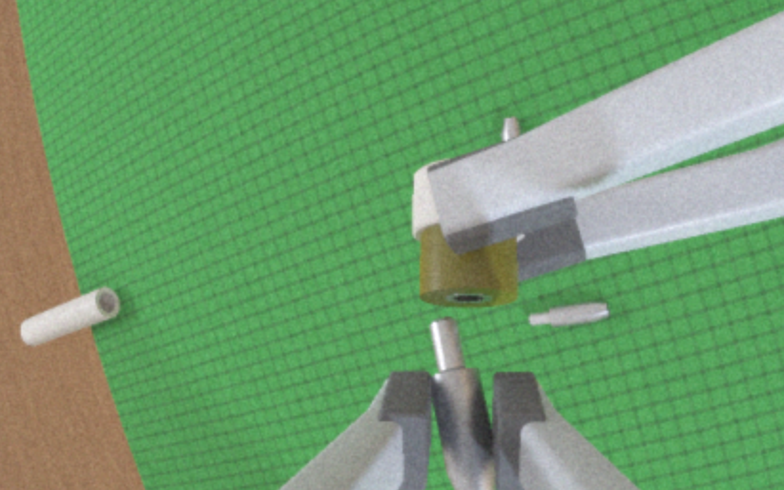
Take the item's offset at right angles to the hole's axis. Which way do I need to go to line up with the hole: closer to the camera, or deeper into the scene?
Closer to the camera.

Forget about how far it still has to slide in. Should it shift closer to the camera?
Yes

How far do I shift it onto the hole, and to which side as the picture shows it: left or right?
5.0 mm to the right

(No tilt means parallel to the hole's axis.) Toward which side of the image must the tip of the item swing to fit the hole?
Right

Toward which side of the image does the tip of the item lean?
Left

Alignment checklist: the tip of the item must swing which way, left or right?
right
